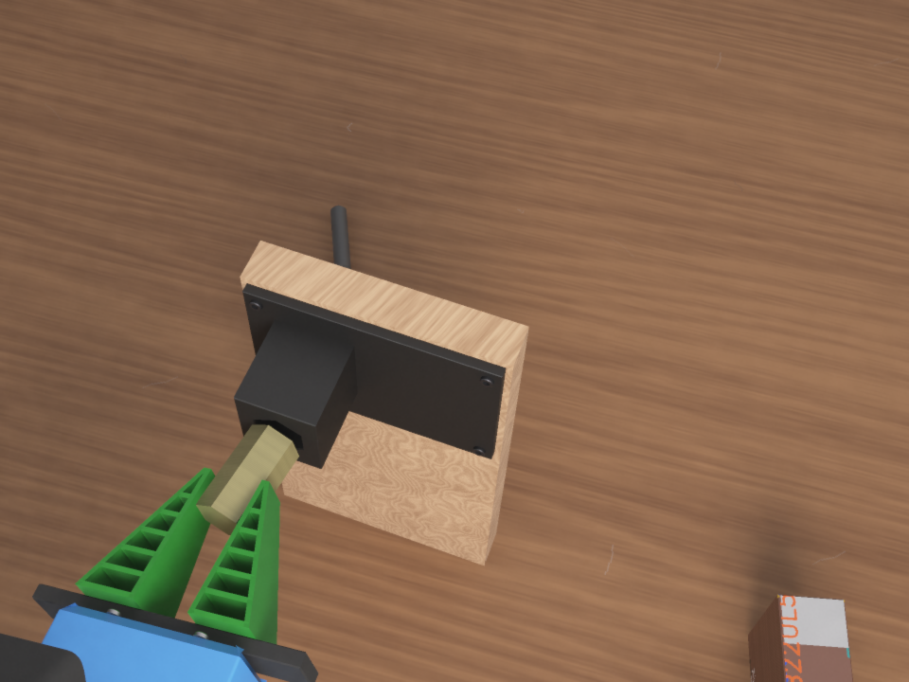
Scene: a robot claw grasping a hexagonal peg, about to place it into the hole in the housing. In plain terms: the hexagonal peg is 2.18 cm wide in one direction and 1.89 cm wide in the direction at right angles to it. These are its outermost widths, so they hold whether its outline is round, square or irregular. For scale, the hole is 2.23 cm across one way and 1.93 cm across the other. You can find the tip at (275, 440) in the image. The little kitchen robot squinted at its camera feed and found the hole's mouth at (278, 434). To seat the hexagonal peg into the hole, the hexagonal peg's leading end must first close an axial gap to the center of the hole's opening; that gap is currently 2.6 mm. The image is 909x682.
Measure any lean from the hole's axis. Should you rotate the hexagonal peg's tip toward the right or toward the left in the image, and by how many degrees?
Toward the left, 8°
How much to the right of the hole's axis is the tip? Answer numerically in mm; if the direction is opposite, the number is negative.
0.0
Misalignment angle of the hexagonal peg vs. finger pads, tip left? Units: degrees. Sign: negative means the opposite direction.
-11
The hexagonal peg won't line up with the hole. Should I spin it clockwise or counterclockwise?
Spin it 11° clockwise.
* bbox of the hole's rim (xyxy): [254, 420, 302, 449]
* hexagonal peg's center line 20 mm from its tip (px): (246, 481)
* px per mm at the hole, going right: 2.6
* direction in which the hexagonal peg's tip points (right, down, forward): [0.47, -0.74, 0.48]
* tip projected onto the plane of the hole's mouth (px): (278, 434)
